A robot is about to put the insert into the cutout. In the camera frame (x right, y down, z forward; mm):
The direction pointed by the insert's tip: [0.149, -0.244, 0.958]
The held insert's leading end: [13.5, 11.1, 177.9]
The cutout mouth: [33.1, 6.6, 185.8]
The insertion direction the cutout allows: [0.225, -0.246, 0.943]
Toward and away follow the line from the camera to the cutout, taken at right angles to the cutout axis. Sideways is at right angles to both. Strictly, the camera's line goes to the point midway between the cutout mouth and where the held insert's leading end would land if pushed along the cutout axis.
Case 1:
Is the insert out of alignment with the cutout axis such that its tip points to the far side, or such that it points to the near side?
Far side
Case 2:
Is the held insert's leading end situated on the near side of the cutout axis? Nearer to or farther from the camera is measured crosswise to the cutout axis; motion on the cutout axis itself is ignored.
No
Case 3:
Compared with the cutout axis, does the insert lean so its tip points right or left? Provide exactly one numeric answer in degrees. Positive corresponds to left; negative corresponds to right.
4
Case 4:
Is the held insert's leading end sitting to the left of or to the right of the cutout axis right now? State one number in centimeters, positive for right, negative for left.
-1.57
